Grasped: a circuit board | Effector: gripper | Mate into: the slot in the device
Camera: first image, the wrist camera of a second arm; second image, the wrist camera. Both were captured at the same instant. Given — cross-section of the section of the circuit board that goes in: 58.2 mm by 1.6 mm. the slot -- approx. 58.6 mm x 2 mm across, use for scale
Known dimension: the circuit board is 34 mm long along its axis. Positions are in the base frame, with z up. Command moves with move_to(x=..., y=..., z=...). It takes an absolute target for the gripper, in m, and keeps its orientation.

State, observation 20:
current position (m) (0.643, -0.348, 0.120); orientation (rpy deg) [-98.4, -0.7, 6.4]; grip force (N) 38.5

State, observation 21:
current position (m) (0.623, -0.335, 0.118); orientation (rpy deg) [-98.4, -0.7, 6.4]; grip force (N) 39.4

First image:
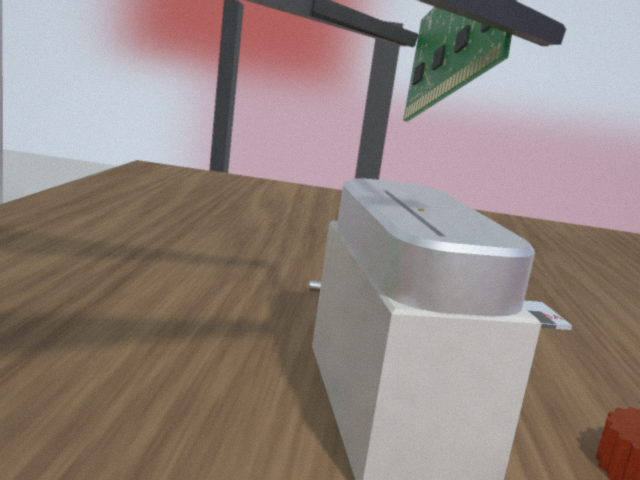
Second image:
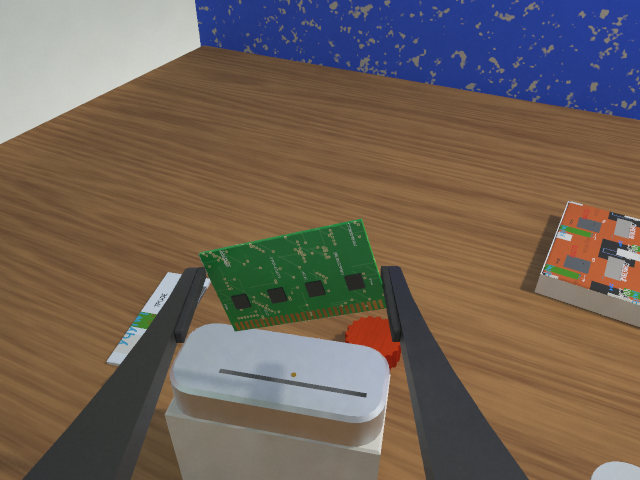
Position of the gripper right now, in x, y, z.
(0.623, -0.335, 0.118)

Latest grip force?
39.4 N
